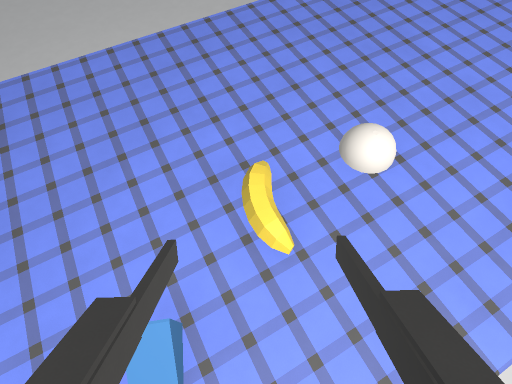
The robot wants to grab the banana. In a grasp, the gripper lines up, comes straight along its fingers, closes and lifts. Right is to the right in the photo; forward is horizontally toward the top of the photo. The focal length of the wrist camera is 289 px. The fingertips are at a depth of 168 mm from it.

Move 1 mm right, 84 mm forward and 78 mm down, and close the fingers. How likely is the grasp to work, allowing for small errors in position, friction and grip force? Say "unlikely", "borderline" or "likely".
borderline

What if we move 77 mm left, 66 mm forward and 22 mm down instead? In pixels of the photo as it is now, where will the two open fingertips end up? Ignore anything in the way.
(94, 174) and (215, 171)

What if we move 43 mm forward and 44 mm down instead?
(198, 213) and (315, 211)
